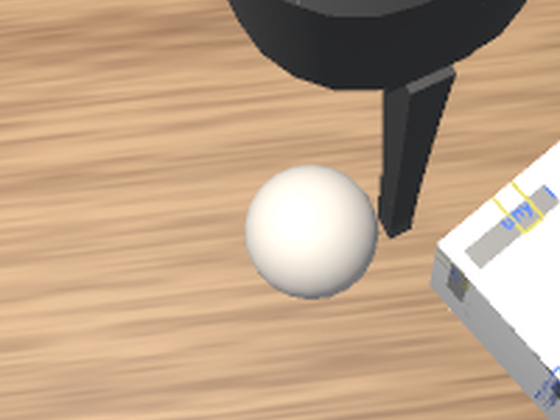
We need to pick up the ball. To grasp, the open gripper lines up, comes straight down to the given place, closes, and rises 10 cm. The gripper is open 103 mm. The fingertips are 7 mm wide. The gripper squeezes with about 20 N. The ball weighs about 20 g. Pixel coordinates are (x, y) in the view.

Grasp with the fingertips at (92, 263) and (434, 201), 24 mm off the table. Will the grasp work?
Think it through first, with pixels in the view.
Way in: clear.
The fingers overlap it by 16 mm from their tips.
Width at the pads: 38 mm
Once gripped, the pads press on it about 10° from head-on.
Weight: about 20 g
Center of mass: (311, 232), 1 mm horizontally from the middle of where it's gripped
The pads can hold that.
Answer: Yes
